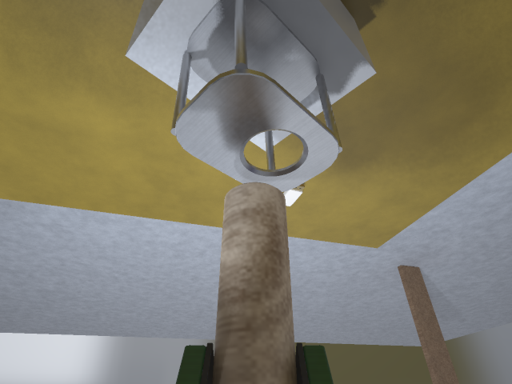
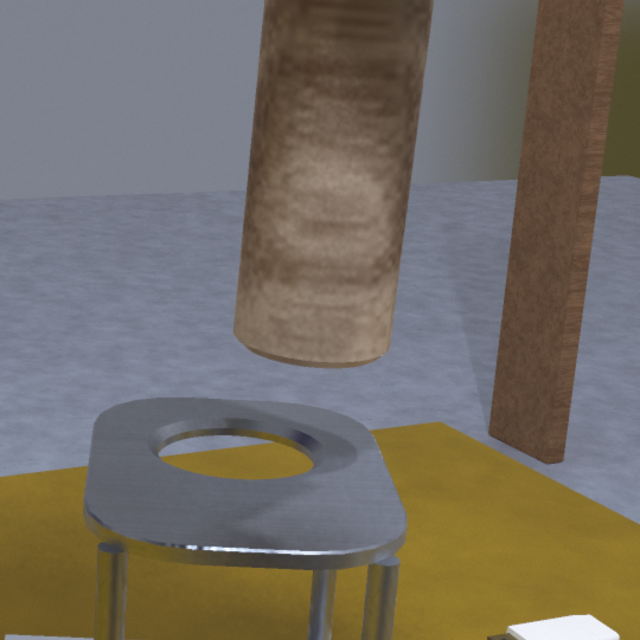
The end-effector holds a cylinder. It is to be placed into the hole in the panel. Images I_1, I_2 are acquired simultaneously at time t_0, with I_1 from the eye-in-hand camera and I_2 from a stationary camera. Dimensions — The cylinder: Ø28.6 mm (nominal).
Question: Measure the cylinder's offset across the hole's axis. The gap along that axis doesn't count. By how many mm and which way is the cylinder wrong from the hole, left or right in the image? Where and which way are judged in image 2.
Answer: 12 mm right
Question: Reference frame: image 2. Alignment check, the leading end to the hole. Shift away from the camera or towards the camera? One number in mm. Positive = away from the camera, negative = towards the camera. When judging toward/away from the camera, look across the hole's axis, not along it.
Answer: 1
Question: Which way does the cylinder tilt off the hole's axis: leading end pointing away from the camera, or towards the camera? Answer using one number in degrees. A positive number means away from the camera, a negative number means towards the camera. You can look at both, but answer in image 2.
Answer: 1.3
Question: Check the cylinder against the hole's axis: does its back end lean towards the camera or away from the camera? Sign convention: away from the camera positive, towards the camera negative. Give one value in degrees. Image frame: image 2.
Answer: -1.3
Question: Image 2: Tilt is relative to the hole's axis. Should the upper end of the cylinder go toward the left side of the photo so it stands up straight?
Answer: Yes
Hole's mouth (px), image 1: (273, 154)
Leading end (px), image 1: (255, 198)
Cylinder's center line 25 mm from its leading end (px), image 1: (254, 246)
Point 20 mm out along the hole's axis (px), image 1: (276, 187)
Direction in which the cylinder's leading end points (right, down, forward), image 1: [0.00, -0.83, 0.56]
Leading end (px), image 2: (310, 346)
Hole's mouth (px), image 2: (236, 446)
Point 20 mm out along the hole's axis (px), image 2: (243, 344)
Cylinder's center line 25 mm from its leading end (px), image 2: (324, 212)
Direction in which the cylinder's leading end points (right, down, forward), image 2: [-0.08, 0.95, 0.29]
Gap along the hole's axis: 21 mm
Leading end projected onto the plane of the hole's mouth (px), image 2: (301, 453)
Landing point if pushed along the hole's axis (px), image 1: (253, 164)
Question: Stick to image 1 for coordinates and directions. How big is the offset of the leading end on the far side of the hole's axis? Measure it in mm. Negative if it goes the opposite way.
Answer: 6
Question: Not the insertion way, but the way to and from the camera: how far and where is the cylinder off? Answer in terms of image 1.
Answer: 6 mm too far from the camera
